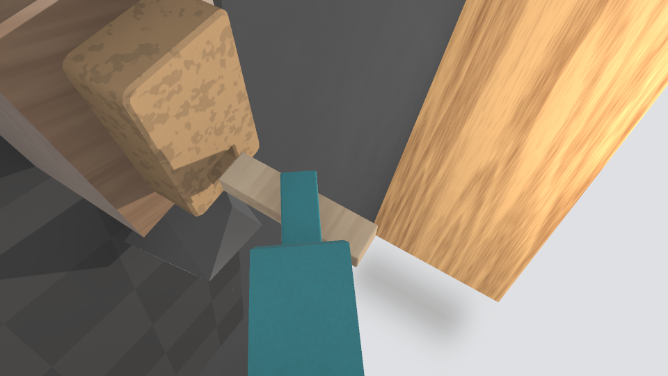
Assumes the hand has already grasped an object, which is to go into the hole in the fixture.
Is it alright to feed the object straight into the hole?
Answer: Yes. It's lined up and straight, so push it straight in.

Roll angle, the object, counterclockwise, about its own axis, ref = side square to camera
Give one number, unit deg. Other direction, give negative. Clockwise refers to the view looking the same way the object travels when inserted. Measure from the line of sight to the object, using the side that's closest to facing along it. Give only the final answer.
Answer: -22

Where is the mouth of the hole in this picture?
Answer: (223, 165)

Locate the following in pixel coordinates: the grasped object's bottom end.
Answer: (232, 171)

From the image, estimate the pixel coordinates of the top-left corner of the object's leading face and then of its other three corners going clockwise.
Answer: (242, 151), (246, 164), (223, 190), (217, 178)

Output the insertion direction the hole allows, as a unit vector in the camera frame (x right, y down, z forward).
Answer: [-0.85, -0.45, 0.25]

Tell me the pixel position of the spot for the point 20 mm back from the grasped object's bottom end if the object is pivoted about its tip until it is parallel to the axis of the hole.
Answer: (290, 203)

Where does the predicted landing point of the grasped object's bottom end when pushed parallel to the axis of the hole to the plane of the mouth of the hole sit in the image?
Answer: (223, 166)
